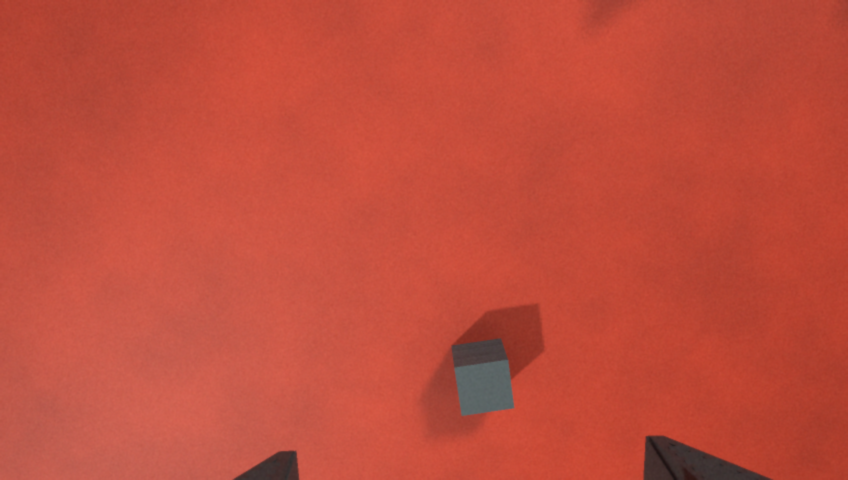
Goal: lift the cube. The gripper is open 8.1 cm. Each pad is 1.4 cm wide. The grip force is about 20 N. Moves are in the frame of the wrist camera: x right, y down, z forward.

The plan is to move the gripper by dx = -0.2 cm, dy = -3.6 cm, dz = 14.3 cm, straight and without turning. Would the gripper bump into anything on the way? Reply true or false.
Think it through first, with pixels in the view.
Path of the gripper's tip: (471, 470) to (443, 279)
Height above the table: 13.4 cm to -1.3 cm
After 13.5 cm, a finger hits the table at (537, 268).
Answer: true

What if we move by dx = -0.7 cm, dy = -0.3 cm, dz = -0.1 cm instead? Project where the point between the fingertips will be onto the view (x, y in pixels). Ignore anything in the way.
(440, 458)
